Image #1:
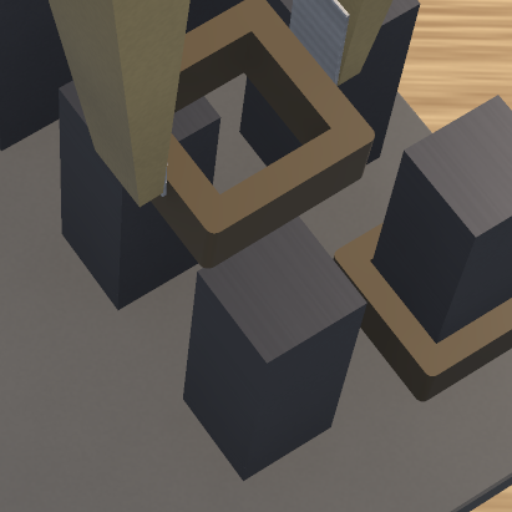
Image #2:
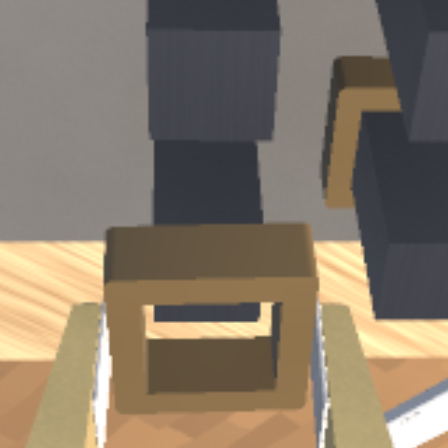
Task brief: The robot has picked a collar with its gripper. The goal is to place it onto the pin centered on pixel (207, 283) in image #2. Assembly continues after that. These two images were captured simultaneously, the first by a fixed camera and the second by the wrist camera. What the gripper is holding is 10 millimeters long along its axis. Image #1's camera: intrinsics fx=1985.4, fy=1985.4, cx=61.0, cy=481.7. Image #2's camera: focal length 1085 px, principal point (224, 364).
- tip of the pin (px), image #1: (281, 287)
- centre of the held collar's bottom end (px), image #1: (228, 151)
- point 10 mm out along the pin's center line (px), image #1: (288, 251)
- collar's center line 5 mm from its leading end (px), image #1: (232, 130)
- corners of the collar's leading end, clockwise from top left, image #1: (92, 126), (251, 34), (366, 175), (205, 273)
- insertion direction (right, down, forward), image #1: [0.01, 0.37, 0.93]
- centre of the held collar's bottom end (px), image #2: (208, 294)
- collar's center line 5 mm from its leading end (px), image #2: (209, 322)
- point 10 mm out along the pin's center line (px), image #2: (209, 331)
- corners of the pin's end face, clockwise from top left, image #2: (152, 243), (265, 243), (259, 321), (154, 321)
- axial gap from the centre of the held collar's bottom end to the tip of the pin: 16 mm
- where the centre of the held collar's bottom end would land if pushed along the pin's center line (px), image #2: (205, 213)
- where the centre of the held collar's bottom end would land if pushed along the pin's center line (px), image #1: (220, 213)

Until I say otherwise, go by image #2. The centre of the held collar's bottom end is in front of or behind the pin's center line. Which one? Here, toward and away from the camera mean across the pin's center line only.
in front

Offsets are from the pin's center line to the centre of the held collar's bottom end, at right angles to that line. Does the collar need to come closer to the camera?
No.

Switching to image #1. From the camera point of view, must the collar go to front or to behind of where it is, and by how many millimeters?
To front, 10 mm

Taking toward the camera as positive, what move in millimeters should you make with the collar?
10 mm
